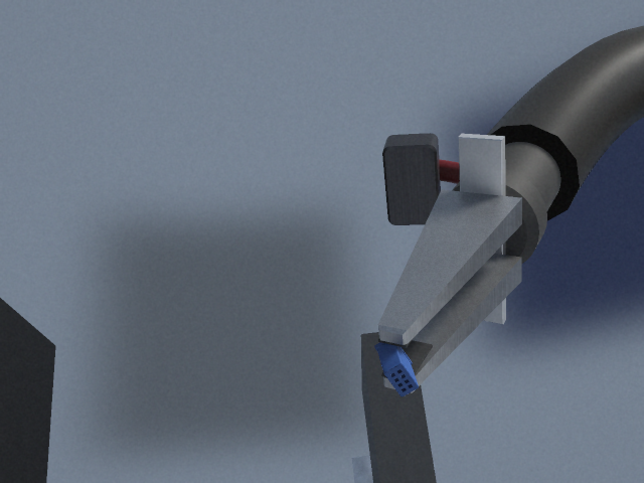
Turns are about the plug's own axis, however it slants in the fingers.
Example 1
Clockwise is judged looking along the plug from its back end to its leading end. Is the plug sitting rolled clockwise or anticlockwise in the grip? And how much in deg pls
Clockwise, 25°

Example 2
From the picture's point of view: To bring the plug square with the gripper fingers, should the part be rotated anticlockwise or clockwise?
Clockwise

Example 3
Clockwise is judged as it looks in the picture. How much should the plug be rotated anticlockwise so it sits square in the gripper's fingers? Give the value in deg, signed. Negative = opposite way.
-25

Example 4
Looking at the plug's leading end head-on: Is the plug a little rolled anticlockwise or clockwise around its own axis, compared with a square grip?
Anticlockwise
